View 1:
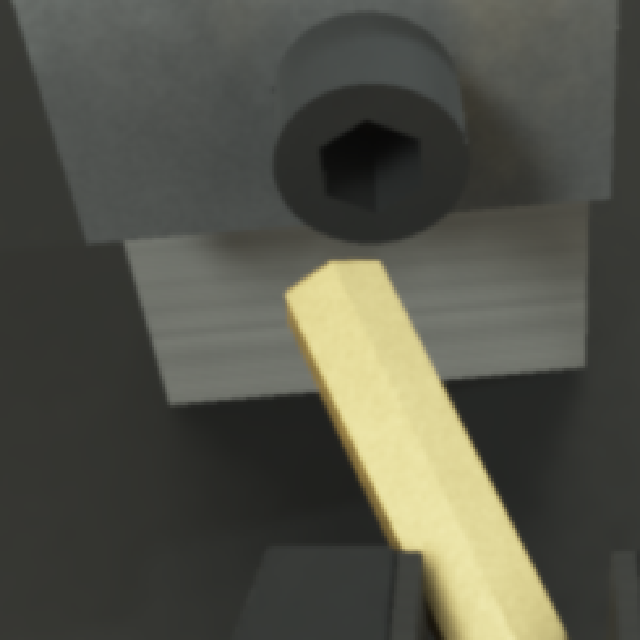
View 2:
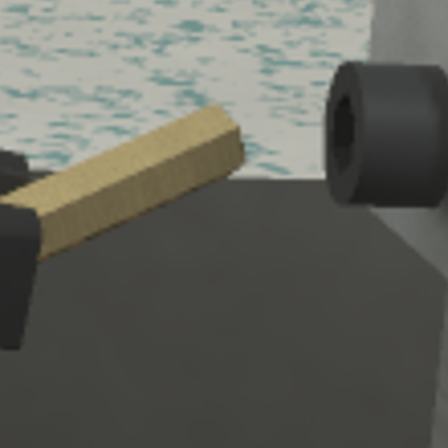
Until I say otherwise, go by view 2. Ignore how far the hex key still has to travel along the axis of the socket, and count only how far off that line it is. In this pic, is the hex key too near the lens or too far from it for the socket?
Too far

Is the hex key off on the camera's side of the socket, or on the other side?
the other side

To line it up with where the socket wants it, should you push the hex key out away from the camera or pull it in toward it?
Pull in

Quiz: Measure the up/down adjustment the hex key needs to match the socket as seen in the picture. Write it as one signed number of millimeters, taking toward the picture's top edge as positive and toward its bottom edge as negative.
+1.0 mm

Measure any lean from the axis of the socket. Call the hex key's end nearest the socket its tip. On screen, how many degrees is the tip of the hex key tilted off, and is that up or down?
23°, up

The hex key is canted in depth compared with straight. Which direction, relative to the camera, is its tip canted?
Away from the camera
